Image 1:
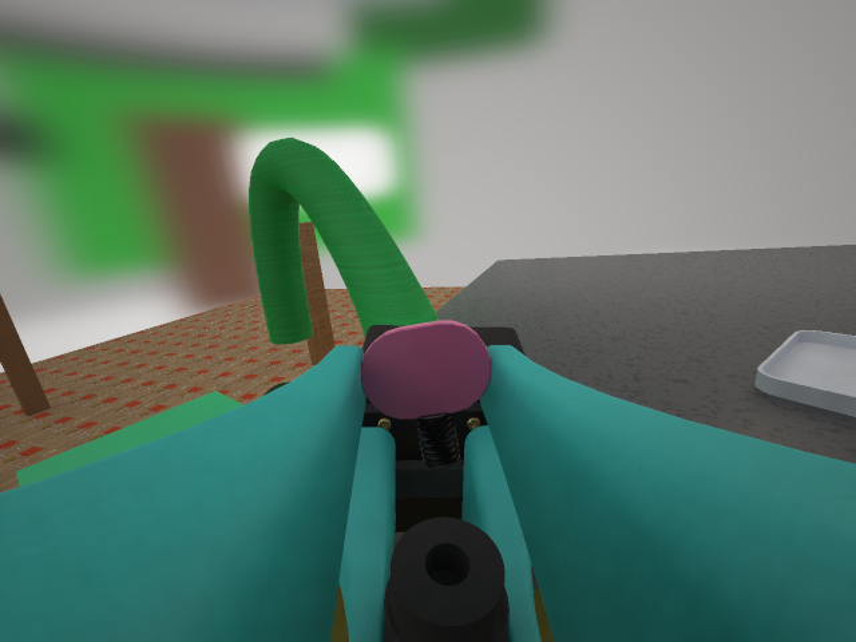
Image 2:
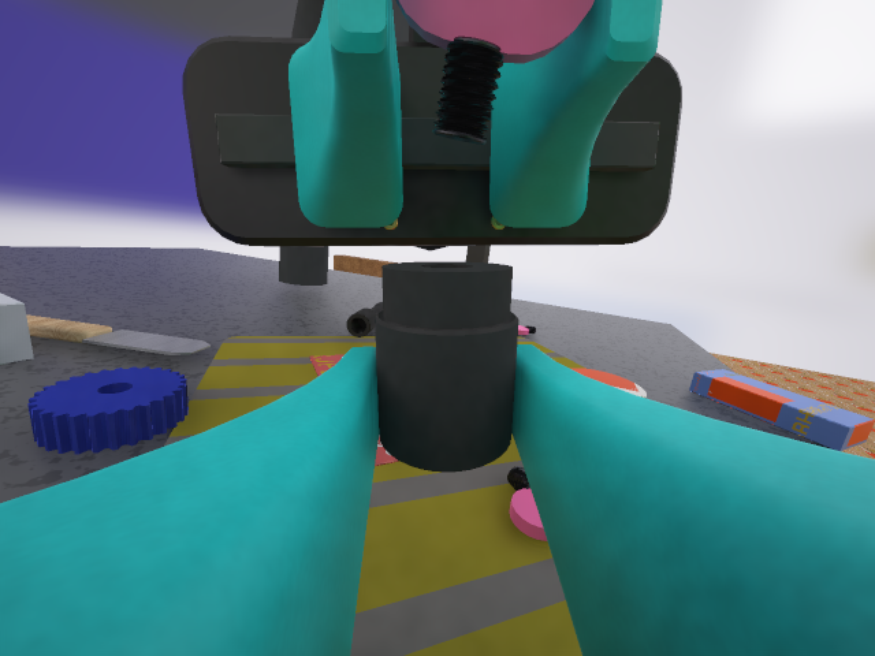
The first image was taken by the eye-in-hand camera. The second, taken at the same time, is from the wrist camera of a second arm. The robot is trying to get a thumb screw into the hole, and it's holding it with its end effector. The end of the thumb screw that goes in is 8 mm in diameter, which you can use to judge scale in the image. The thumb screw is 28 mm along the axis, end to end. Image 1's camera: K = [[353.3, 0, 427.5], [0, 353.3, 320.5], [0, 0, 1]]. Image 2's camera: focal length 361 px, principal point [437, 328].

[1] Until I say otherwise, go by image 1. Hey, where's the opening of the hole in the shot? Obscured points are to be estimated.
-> [447, 563]
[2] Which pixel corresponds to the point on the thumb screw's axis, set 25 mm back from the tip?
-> [420, 341]
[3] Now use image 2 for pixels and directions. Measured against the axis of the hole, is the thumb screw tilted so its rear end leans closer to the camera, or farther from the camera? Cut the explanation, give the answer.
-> Closer
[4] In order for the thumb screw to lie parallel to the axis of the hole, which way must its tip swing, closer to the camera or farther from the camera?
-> Closer
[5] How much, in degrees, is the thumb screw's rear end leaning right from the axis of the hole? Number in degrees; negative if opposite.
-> +11
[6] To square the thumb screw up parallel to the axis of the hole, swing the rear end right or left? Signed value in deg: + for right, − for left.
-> -11
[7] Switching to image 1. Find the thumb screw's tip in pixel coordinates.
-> [441, 459]
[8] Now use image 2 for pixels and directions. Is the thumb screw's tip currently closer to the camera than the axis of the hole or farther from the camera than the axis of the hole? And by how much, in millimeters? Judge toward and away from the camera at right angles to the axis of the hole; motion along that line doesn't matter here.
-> Closer, 7.6 mm
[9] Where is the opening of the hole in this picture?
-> [447, 265]
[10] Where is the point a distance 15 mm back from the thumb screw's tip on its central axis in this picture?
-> [484, 6]
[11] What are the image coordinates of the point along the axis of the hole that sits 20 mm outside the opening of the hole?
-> [448, 140]
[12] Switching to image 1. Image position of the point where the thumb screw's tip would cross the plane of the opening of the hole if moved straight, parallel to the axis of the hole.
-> [439, 530]
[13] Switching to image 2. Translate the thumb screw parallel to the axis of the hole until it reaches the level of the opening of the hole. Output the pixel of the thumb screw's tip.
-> [456, 269]
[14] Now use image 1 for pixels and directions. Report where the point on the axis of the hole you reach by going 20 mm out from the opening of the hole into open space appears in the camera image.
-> [450, 480]
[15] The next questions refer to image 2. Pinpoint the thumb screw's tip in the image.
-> [458, 139]
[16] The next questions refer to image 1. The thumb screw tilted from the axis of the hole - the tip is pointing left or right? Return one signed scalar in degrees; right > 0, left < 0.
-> +11
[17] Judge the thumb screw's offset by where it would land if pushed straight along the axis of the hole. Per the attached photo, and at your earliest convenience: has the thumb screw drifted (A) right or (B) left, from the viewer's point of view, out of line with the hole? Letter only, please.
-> B
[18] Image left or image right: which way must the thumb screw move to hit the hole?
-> Image right
